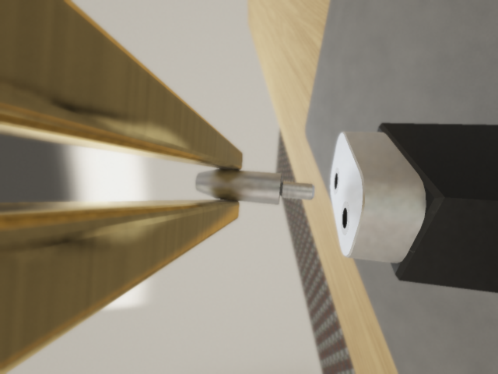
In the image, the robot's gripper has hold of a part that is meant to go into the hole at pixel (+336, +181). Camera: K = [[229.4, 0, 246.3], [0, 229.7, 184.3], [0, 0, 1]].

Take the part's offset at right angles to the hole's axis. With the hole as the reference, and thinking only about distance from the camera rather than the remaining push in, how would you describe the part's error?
Closer to the camera than the target
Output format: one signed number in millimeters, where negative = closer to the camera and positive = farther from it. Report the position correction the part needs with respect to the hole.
7
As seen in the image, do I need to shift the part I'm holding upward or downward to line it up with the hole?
upward
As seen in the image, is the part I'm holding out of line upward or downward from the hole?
downward
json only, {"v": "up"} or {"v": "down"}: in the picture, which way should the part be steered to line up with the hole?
{"v": "up"}
